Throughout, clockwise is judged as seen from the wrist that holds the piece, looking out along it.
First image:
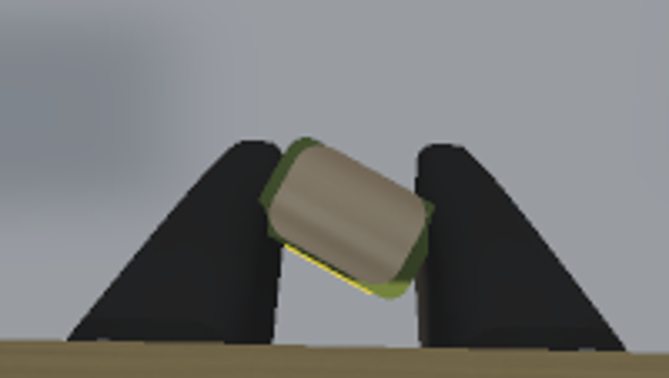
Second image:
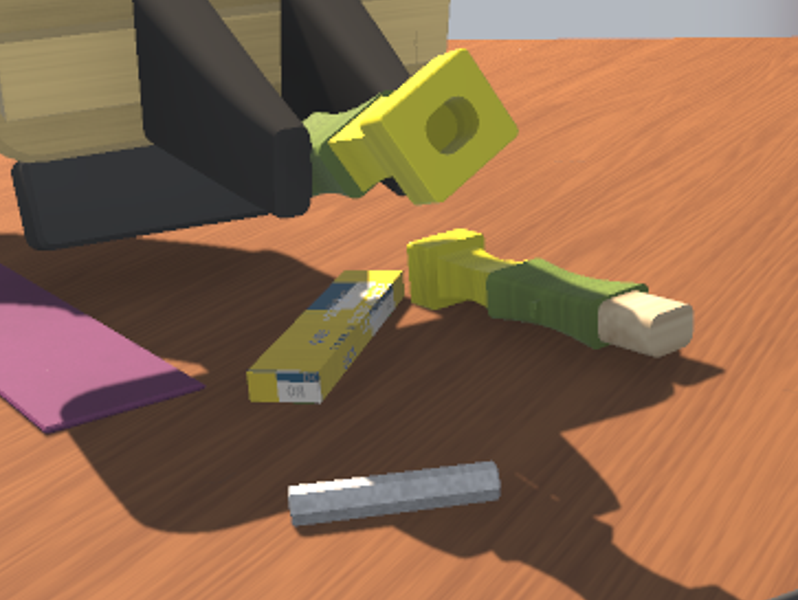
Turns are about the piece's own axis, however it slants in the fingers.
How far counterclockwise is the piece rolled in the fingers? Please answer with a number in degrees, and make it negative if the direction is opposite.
-28
